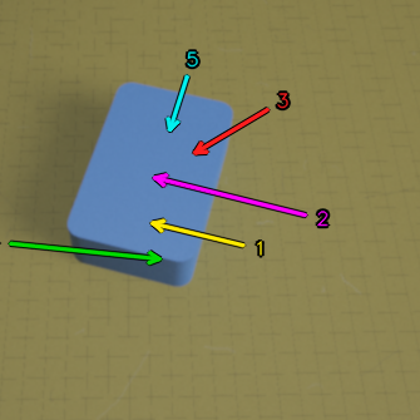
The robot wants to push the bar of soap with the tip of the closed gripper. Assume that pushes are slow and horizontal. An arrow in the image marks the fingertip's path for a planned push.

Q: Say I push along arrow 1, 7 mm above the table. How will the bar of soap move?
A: It slides, and turns clockwise by about 30° (seen from above).
